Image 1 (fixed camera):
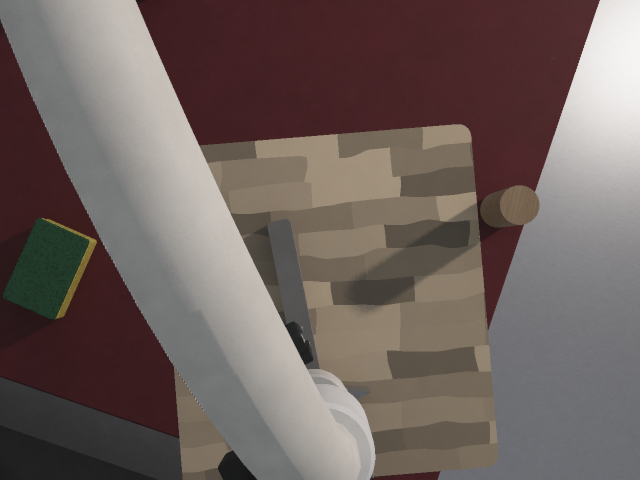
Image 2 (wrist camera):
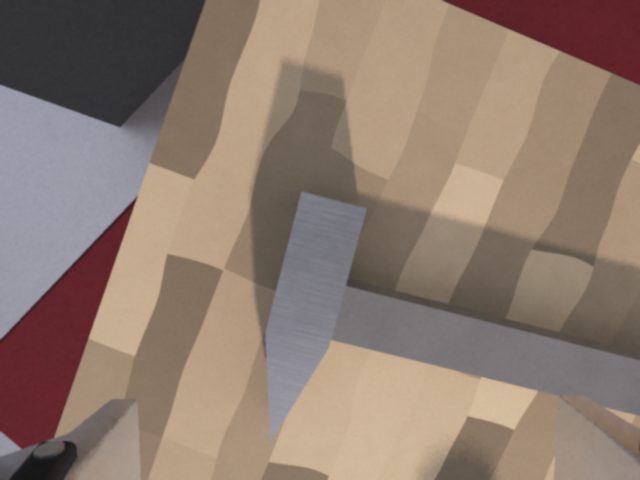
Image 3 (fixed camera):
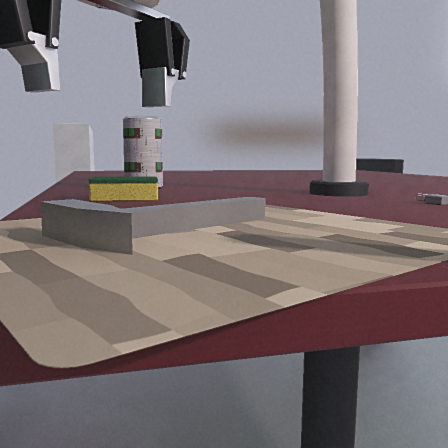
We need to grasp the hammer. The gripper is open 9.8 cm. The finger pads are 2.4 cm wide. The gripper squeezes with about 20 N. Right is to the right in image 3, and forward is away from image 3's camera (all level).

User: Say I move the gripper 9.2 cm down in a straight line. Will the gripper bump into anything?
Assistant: Yes
